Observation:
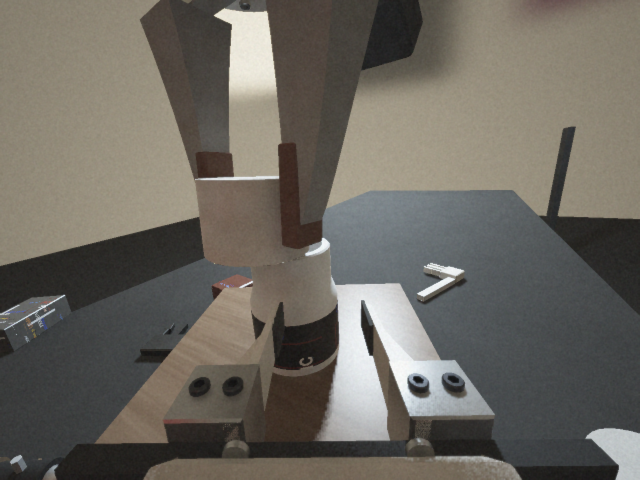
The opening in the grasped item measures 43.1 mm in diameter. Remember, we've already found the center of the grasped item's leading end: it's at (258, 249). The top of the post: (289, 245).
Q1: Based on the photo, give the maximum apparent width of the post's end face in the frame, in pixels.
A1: 78
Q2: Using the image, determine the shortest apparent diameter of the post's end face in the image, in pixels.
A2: 24
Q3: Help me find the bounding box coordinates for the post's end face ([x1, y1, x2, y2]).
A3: [250, 234, 327, 259]
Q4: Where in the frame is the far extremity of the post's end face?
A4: (286, 235)
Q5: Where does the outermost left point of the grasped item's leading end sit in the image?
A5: (205, 252)
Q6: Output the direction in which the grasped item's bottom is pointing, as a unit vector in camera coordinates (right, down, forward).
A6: [0.01, 0.97, 0.25]
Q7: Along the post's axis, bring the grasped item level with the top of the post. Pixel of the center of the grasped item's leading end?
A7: (259, 258)
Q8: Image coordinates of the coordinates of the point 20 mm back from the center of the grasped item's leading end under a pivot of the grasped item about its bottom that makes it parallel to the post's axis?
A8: (253, 205)
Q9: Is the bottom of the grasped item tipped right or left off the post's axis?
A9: left
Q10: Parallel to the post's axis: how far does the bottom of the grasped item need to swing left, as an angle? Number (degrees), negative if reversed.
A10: -3
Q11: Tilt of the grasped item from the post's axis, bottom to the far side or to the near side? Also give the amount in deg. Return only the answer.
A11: 1° to the near side
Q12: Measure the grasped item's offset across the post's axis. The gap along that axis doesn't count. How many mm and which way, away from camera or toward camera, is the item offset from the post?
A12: 15.5 mm toward the camera.
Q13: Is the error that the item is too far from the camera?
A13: No
